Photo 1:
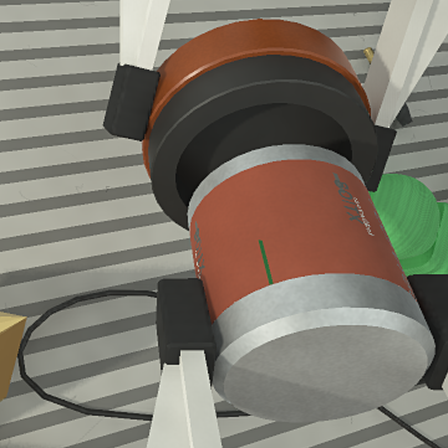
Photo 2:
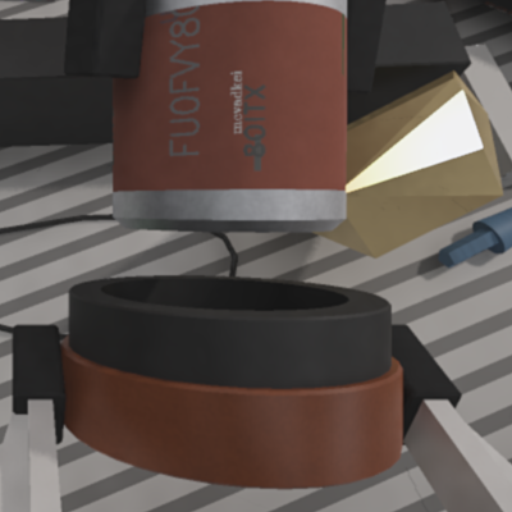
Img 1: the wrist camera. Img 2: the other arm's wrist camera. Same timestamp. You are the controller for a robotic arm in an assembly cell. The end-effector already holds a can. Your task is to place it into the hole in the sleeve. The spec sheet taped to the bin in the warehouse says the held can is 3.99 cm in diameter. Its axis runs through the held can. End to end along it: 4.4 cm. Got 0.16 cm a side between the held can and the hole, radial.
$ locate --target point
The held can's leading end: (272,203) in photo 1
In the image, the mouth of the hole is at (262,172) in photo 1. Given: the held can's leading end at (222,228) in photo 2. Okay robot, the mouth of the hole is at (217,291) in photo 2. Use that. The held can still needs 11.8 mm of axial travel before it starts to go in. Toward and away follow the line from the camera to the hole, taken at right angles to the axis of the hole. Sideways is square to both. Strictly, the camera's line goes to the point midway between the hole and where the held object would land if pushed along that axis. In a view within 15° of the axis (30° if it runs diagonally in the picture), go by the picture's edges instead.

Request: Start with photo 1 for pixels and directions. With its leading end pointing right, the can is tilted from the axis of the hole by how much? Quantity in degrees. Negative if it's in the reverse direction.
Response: 0
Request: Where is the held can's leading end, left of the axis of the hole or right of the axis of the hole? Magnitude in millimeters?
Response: Right, 0.3 mm
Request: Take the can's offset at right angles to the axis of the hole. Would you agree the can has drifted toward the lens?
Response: Yes
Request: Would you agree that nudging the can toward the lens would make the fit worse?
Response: Yes
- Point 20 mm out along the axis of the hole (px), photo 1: (279,233)
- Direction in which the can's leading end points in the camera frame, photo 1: [-0.01, -0.70, 0.71]
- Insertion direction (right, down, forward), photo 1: [-0.01, -0.70, 0.71]
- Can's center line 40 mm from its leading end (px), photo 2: (223,9)
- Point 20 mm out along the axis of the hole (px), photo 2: (218,183)
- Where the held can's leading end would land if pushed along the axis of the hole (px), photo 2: (222,292)
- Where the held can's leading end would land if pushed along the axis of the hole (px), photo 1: (262,168)
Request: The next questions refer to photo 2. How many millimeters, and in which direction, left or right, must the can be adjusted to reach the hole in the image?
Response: 0.9 mm, left
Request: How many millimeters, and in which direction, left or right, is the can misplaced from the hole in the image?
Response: 0.9 mm, right
